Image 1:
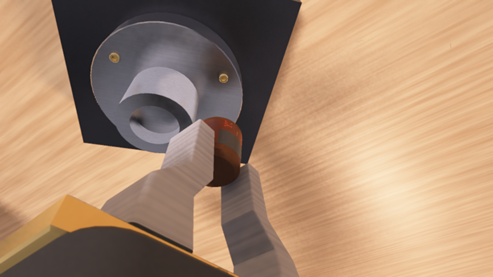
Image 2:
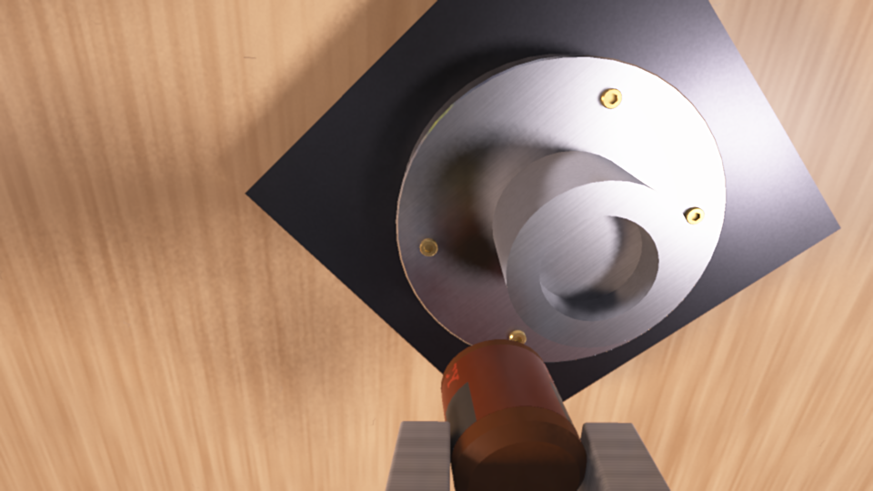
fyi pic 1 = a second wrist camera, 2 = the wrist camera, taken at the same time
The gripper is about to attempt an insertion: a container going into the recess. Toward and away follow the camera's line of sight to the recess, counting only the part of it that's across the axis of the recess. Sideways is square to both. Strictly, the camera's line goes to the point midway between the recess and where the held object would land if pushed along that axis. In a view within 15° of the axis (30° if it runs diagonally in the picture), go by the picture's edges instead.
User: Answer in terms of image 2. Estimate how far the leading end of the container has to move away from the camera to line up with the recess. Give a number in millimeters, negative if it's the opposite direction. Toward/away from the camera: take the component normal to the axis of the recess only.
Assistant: -14

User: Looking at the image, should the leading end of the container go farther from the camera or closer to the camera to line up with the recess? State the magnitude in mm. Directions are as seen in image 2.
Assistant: Closer, 14 mm

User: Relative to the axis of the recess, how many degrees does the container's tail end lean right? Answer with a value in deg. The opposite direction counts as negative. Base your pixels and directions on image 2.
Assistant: 5

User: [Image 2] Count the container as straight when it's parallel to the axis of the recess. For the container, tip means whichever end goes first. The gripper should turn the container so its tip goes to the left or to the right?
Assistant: So the tip goes to the right.
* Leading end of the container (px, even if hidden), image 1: (219, 133)
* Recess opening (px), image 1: (154, 126)
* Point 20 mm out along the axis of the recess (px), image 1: (143, 156)
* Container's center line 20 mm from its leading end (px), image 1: (214, 162)
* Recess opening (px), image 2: (598, 271)
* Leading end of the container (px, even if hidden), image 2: (492, 378)
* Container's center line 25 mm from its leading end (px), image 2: (523, 483)
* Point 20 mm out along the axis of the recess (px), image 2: (640, 330)
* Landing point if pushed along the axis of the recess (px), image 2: (490, 367)
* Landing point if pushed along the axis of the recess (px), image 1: (219, 129)
